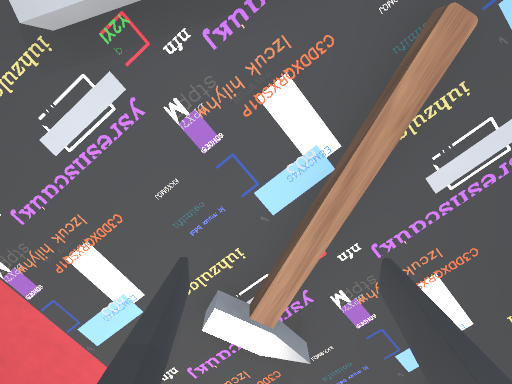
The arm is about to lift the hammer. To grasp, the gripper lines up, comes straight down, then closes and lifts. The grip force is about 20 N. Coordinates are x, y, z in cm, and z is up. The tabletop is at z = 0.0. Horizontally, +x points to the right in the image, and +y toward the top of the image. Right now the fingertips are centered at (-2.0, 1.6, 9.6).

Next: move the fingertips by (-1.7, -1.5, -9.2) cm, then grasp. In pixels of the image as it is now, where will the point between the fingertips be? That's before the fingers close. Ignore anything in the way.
(249, 219)

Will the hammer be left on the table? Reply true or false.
true

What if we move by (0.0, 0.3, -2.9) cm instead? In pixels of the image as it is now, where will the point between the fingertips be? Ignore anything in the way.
(280, 236)

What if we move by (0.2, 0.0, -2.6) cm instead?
(284, 244)
